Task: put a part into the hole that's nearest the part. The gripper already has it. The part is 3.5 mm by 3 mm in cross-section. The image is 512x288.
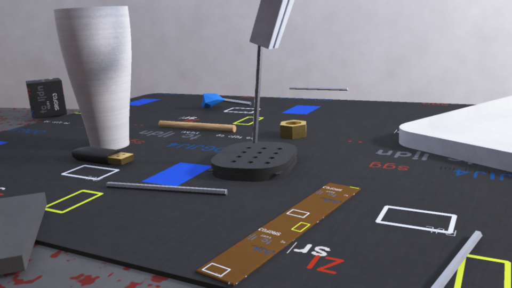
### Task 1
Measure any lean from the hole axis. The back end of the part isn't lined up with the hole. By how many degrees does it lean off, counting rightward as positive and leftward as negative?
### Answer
+6°

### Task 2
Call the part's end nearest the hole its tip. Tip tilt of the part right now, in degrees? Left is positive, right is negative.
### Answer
+6°

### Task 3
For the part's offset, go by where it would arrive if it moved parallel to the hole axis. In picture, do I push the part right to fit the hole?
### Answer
Yes

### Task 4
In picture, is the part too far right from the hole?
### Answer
No
